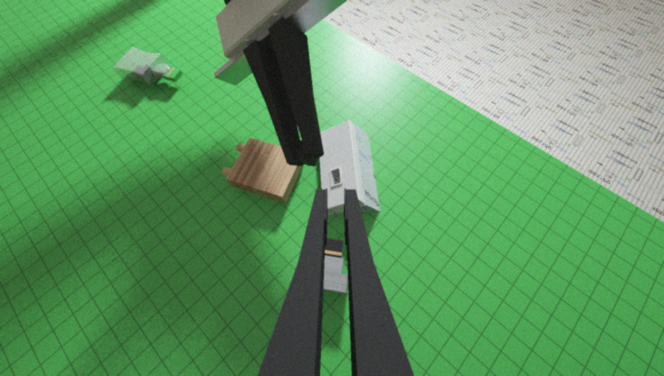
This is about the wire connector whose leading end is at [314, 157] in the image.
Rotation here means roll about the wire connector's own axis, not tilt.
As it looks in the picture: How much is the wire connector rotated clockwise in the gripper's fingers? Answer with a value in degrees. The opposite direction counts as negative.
23
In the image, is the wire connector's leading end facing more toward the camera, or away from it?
Away
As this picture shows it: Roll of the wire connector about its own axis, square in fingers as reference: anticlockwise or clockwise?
Clockwise
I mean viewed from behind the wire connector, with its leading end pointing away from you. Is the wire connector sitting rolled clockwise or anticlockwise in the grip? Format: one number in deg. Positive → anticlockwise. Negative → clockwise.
-23
